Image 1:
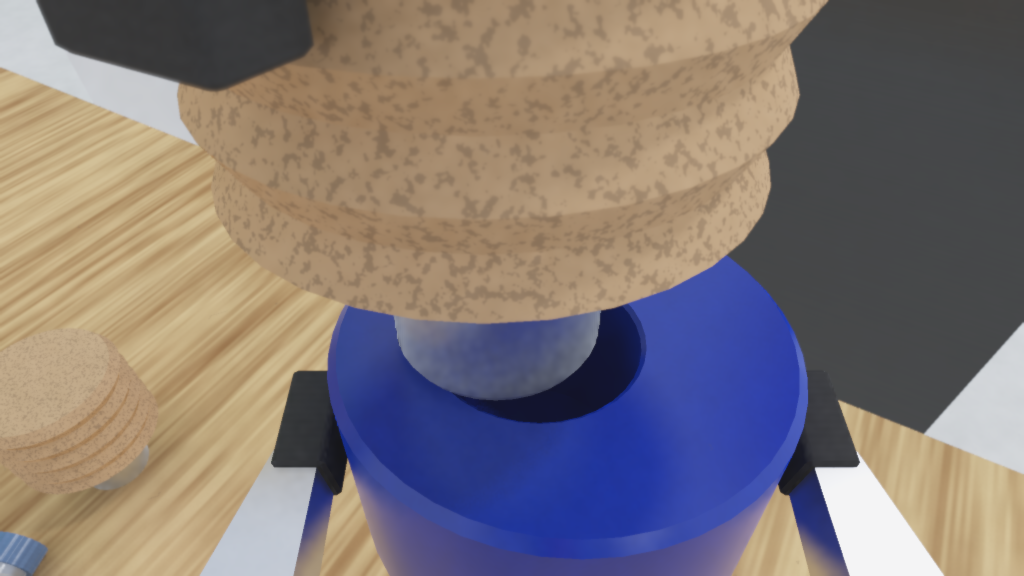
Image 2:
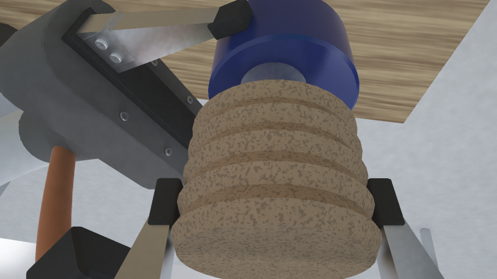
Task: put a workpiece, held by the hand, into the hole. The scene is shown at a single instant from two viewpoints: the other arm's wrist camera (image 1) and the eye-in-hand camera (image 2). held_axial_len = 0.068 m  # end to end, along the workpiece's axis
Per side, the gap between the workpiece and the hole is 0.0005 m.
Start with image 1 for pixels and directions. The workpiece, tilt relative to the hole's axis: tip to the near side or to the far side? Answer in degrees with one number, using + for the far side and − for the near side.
0

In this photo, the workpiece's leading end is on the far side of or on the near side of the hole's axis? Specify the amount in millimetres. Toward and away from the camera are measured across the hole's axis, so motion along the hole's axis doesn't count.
far side, 2 mm

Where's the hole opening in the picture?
(536, 334)

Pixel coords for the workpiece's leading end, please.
(497, 325)

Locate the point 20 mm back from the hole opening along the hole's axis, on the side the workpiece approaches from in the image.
(540, 209)

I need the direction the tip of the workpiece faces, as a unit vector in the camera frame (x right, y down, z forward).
[0.00, 0.75, 0.66]

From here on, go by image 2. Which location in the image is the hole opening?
(274, 97)

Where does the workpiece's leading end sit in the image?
(273, 87)

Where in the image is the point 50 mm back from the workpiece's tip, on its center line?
(273, 199)

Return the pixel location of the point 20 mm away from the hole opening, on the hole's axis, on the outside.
(275, 134)

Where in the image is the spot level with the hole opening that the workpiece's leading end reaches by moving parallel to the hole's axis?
(273, 87)

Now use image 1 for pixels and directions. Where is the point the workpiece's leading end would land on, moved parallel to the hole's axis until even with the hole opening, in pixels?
(497, 326)
